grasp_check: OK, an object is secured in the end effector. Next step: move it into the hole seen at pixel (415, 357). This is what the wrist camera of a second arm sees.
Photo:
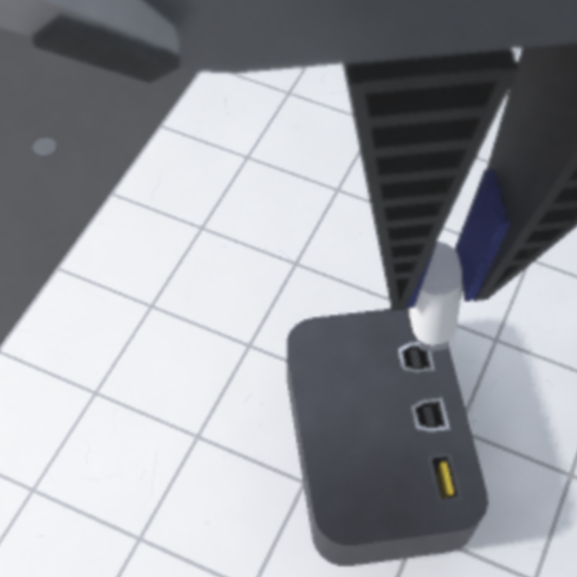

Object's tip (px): (431, 337)
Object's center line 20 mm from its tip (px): (434, 305)
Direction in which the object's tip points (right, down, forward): [0.11, 0.32, 0.94]
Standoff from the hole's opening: 23.3 mm
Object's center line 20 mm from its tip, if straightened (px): (443, 295)
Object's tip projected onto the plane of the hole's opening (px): (419, 380)
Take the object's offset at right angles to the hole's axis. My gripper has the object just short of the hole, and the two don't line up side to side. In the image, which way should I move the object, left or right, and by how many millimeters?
Left, 2.9 mm
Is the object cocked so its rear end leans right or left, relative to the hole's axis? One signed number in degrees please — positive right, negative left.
-5
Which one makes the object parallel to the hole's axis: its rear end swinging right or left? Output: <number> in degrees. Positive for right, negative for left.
5
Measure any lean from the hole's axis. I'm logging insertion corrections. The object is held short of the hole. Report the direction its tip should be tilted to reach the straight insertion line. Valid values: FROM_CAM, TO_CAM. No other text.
TO_CAM
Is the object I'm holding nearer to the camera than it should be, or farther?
It's nearer than it should be.
